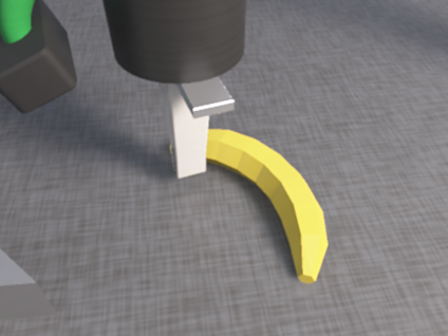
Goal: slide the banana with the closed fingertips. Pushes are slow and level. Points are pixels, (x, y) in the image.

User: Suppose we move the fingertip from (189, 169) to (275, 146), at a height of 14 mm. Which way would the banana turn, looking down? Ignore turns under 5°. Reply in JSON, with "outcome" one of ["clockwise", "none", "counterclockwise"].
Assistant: {"outcome": "clockwise"}
